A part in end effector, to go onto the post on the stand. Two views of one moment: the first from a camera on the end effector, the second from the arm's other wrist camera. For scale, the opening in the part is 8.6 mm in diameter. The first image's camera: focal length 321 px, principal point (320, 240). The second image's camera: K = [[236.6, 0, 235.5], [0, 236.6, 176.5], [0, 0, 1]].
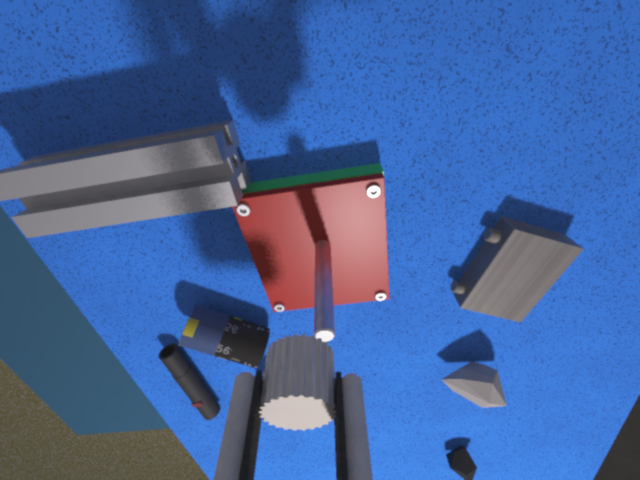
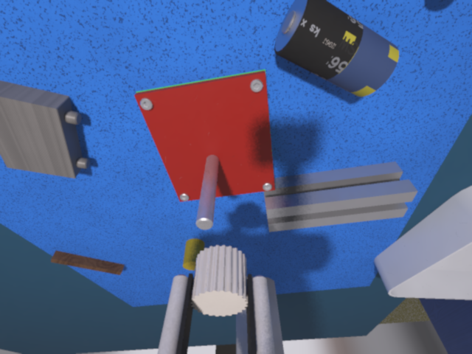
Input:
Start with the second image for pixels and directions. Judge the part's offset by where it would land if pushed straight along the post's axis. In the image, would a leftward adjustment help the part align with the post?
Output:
Yes
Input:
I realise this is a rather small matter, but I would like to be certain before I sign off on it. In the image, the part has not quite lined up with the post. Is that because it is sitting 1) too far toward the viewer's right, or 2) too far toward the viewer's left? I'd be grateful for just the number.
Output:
1
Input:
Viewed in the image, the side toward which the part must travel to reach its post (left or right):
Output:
Left
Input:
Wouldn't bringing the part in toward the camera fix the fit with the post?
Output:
Yes
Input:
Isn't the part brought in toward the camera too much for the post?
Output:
No
